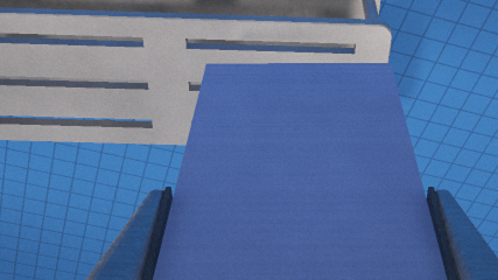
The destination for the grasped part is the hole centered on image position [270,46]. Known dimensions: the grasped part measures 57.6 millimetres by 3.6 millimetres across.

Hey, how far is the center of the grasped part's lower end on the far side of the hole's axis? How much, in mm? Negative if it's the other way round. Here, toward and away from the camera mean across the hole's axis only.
-5
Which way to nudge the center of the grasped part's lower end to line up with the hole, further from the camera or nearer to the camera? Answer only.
Further
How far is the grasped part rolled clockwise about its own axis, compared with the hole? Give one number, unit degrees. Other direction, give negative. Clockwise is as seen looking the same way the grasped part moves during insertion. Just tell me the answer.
-2
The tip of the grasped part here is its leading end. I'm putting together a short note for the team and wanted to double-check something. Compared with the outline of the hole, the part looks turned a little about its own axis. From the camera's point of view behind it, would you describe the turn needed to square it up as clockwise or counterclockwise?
Clockwise
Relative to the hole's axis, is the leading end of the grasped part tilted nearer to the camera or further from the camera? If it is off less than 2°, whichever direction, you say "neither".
Further
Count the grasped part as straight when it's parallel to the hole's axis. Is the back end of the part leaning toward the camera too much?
Yes
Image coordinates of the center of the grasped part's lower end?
(298, 67)
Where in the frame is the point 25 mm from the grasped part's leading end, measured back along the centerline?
(298, 122)
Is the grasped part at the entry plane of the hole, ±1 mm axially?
No
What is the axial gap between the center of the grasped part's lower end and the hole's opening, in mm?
17
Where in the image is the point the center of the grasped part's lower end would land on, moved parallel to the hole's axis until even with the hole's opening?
(298, 35)
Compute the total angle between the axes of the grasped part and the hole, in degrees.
3
